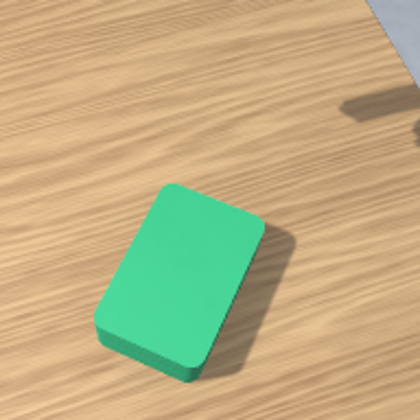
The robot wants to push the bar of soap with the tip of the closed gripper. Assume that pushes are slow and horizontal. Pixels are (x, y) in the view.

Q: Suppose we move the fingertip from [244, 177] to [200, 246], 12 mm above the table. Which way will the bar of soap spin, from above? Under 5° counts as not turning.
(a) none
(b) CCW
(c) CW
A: a
